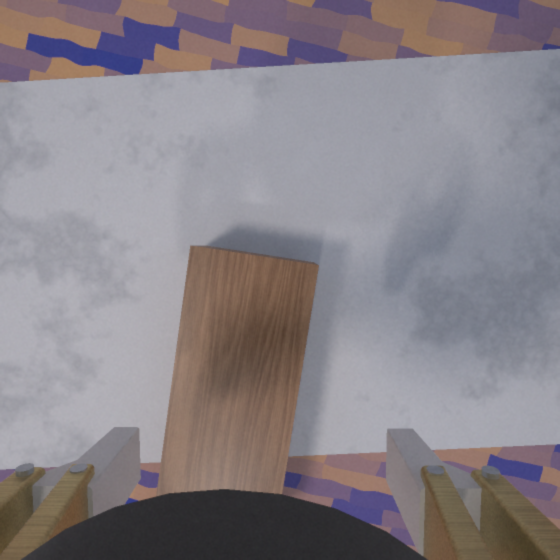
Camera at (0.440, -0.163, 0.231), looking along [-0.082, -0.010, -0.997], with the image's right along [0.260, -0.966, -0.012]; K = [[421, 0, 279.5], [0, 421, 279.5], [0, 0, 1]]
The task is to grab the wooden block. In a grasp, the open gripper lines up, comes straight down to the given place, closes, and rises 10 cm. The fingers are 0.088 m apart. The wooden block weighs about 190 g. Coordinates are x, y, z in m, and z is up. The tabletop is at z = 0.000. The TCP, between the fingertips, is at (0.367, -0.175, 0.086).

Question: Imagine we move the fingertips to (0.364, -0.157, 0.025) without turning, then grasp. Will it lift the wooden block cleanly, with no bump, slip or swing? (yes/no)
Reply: yes

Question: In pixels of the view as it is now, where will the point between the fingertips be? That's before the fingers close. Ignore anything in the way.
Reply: (232, 389)

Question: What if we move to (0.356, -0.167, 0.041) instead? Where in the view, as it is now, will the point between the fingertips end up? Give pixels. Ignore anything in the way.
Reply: (246, 423)

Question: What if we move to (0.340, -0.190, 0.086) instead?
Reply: (283, 533)
